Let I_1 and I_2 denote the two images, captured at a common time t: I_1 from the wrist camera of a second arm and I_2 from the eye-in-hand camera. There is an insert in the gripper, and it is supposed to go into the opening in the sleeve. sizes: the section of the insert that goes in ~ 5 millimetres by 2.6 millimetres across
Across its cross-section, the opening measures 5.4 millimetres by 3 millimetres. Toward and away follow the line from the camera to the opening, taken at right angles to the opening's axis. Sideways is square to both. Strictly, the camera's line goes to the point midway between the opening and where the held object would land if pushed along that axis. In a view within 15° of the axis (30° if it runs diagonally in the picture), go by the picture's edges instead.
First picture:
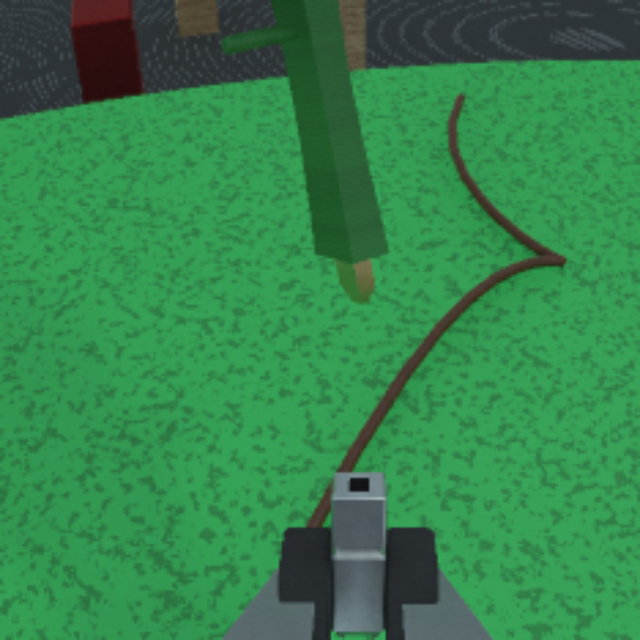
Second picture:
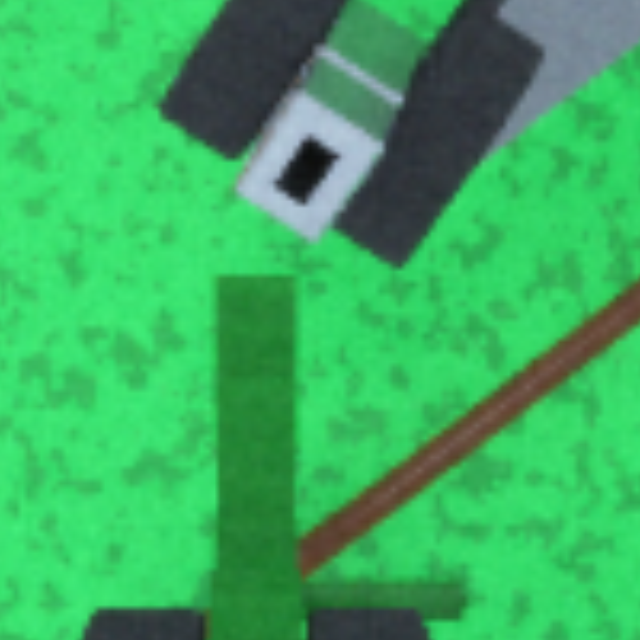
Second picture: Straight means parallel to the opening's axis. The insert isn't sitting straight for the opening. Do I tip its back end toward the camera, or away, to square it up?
Away

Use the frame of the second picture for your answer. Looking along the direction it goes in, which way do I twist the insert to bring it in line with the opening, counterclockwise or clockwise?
Twist it 31° clockwise.

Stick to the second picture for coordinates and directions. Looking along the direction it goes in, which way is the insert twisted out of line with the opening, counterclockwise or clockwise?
It's twisted 31° counterclockwise out of line.

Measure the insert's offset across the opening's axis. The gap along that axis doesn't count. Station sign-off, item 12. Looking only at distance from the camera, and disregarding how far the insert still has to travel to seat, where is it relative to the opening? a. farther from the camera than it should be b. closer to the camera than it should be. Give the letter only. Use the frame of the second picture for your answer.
b

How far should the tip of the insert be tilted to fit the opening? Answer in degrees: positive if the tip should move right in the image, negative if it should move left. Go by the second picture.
+11°
